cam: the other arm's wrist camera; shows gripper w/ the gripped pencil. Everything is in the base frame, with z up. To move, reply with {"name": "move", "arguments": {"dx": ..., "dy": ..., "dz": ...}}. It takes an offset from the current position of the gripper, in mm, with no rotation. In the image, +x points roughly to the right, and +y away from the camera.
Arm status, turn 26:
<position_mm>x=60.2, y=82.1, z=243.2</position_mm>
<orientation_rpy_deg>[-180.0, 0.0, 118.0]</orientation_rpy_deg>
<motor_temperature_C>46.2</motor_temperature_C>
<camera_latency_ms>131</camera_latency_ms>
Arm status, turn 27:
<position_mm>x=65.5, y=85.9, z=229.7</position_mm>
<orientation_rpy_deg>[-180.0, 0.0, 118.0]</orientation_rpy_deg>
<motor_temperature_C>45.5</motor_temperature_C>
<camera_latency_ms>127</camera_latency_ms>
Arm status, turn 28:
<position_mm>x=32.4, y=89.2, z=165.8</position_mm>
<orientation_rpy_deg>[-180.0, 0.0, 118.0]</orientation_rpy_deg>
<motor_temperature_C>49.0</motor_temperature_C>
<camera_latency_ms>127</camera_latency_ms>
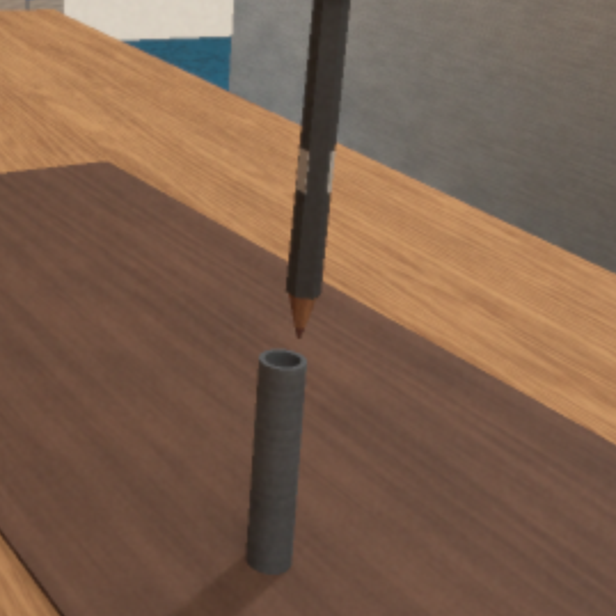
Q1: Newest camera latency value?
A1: 127 ms
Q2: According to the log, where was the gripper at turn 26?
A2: x=60.2, y=82.1, z=243.2
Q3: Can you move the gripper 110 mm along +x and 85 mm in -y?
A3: {"name": "move", "arguments": {"dx": 110.0, "dy": -85.0, "dz": 0.0}}
